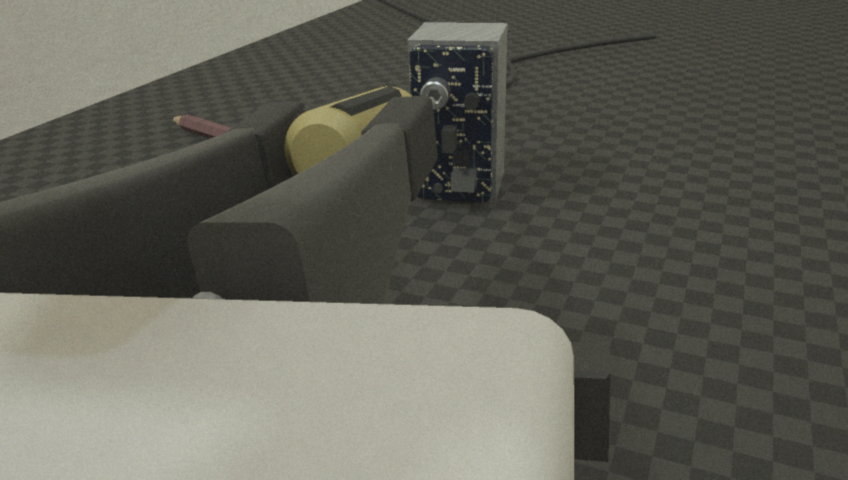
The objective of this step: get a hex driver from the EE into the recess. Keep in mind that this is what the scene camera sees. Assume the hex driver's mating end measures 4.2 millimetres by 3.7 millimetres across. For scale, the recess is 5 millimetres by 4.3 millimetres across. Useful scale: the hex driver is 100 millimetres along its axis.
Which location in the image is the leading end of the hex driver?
[430, 102]
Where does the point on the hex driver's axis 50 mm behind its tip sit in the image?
[388, 122]
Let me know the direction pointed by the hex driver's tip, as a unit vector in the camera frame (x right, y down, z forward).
[0.26, -0.30, 0.92]
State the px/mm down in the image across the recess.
2.7
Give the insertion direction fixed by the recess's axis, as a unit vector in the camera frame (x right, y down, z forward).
[0.21, -0.48, 0.85]
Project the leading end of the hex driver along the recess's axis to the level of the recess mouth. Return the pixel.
[434, 96]
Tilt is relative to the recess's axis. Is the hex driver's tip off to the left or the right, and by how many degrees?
The right, 3.0°
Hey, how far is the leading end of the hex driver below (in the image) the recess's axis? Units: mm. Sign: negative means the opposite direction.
0.1
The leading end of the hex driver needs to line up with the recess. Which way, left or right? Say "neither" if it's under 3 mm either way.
neither
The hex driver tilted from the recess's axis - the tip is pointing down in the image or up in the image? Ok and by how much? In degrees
Down, 10.9°
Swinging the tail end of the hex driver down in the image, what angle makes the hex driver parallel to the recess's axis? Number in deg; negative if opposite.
10.9
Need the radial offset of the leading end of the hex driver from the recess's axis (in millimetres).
0.1 mm
